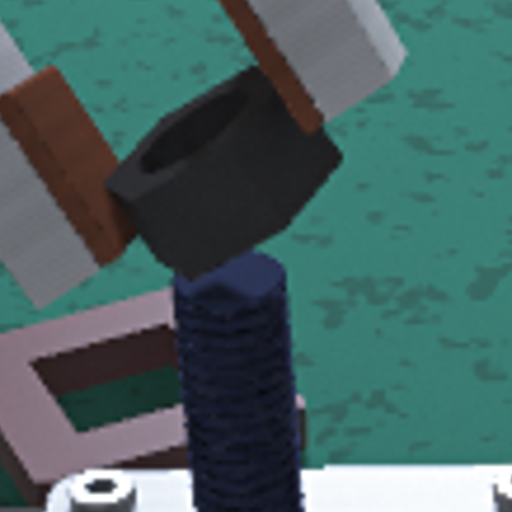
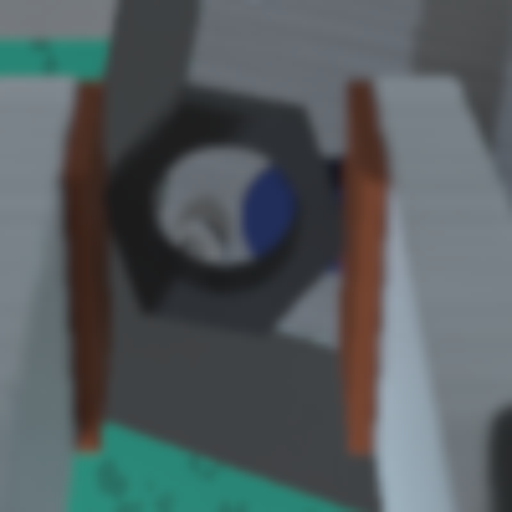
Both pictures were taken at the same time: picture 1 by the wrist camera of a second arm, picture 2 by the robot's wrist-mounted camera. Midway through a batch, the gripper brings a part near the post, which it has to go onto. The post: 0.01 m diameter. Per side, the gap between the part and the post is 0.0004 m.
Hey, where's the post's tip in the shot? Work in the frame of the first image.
(228, 275)

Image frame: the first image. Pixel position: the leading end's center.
(251, 213)

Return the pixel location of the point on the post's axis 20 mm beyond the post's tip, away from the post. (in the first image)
(208, 59)

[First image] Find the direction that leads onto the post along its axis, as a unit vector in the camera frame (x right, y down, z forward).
[0.09, 0.84, 0.53]

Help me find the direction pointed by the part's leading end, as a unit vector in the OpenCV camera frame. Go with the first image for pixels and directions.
[0.57, 0.75, 0.33]

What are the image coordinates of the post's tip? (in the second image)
(290, 220)

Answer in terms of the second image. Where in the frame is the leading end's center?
(224, 194)

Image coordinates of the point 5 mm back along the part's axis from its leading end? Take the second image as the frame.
(224, 209)

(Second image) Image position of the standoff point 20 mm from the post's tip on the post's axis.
(160, 237)

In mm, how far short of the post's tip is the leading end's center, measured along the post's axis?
6.9 mm

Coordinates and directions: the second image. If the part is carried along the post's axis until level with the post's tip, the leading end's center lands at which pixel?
(266, 190)

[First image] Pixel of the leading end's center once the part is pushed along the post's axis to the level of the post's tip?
(257, 285)

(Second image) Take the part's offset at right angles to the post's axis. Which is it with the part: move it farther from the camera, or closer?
Move it closer to the camera, 1.9 mm.

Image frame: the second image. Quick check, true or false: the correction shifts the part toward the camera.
True

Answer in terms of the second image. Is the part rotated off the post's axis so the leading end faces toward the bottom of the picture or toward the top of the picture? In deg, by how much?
up, 14 deg

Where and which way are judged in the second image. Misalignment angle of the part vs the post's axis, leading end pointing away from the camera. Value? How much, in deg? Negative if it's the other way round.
28

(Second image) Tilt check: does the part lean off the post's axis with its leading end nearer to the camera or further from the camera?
further

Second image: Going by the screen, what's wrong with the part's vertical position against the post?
It's high

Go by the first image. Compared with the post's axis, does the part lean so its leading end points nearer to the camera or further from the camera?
nearer

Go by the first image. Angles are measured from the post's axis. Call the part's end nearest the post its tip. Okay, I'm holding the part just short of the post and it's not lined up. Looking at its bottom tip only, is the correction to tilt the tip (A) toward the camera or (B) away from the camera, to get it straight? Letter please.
B
